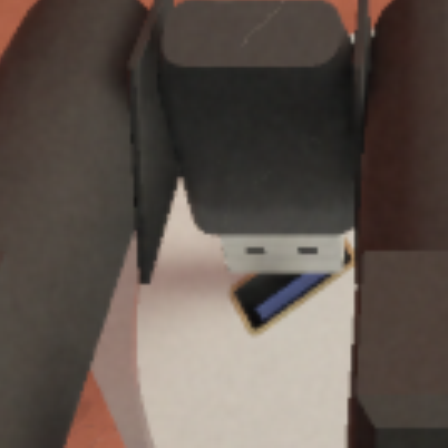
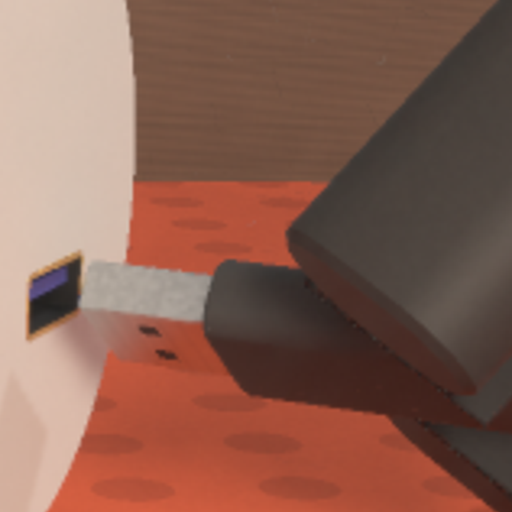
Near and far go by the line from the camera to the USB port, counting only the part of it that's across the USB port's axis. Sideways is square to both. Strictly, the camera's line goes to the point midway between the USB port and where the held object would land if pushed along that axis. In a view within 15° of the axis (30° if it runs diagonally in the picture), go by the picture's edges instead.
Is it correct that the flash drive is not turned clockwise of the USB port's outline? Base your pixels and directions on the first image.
No
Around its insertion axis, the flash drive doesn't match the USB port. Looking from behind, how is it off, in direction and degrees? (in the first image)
Clockwise by 35°
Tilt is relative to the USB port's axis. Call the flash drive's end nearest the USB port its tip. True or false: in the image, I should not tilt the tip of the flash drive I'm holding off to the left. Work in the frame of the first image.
True
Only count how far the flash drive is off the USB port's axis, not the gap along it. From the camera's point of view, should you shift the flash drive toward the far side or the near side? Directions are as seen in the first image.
The near side
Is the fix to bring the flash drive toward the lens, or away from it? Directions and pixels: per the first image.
Toward the lens, 0.9 mm.
